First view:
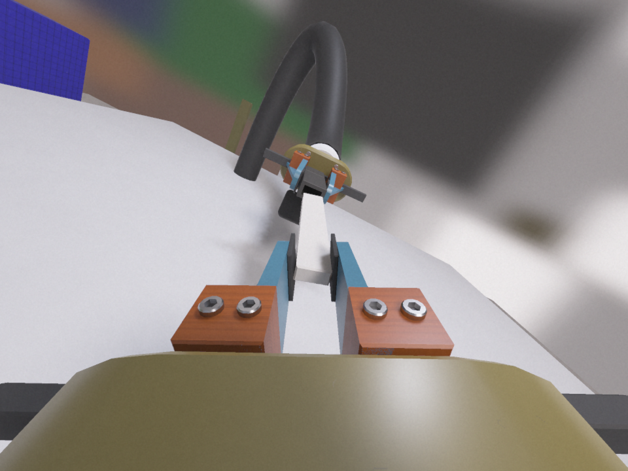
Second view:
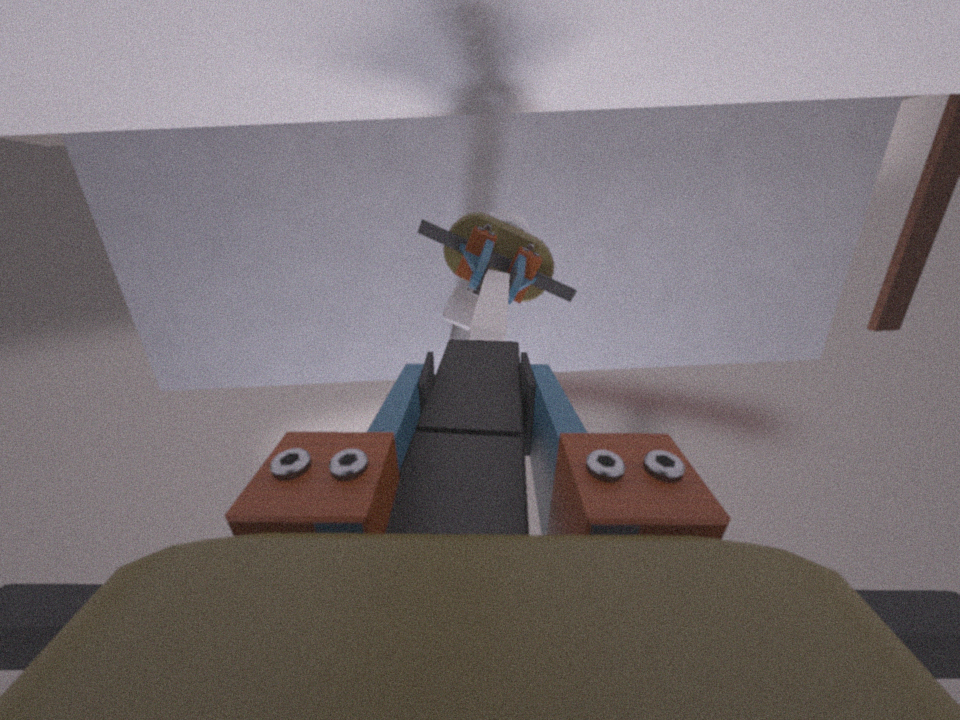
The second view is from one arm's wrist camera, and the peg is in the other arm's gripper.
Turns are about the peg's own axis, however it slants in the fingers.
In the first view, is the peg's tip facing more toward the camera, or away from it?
Away
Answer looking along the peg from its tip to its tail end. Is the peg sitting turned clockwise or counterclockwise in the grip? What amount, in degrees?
12 degrees counterclockwise
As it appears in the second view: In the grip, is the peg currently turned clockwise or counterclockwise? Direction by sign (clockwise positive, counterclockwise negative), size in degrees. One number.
-12
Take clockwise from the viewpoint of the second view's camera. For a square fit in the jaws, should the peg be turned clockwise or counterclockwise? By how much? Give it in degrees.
12 degrees clockwise
